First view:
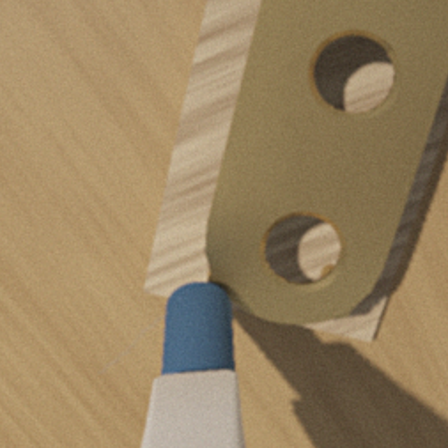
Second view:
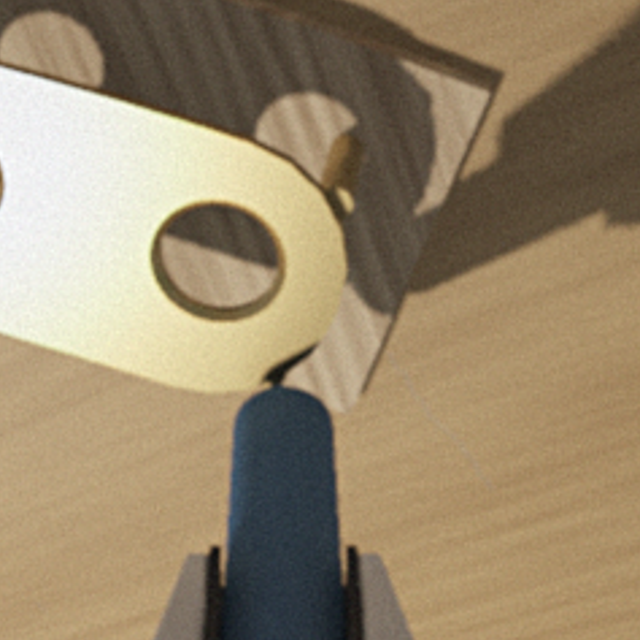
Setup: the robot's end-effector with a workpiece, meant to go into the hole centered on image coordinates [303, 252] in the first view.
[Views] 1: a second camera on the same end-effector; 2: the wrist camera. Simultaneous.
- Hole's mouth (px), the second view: (217, 262)
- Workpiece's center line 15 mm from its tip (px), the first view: (198, 350)
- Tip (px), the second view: (283, 429)
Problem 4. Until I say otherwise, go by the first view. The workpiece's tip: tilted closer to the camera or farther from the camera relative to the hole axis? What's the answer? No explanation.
Closer
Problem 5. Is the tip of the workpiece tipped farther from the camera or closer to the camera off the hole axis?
Closer
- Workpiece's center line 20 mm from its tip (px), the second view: (283, 514)
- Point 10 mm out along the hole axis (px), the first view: (307, 270)
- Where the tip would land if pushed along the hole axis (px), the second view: (288, 410)
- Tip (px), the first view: (198, 309)
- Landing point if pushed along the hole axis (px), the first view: (199, 300)
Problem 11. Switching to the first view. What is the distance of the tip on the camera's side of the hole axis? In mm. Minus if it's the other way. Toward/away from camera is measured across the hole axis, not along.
-9.9
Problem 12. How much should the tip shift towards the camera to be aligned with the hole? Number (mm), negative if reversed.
9.9
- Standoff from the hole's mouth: 4.9 mm
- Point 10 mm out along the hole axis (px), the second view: (203, 296)
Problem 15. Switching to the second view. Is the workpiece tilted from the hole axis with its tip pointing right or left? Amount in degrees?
7 deg left
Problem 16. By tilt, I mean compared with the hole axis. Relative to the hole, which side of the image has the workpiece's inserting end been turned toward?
Left
